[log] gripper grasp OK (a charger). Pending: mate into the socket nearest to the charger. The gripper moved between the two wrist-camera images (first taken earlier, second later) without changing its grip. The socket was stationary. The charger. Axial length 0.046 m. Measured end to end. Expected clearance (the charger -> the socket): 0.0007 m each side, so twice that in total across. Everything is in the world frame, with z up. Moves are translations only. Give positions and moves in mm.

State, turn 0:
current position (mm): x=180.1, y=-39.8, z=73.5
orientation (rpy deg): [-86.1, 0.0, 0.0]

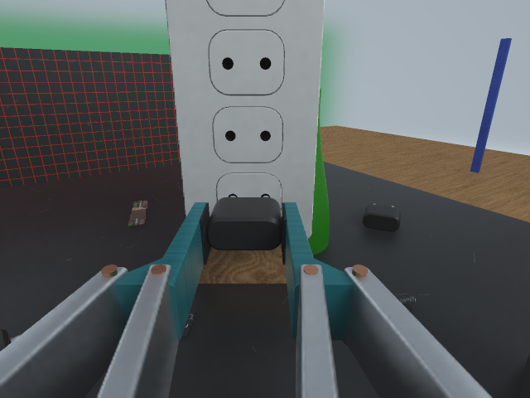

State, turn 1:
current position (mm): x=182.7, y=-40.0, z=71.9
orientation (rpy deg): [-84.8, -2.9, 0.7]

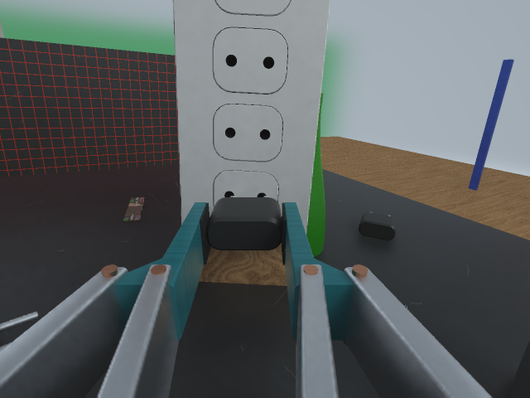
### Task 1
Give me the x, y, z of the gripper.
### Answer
x=182.7, y=-40.0, z=71.9
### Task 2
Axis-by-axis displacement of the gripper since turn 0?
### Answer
x=2.6, y=-0.2, z=-1.6
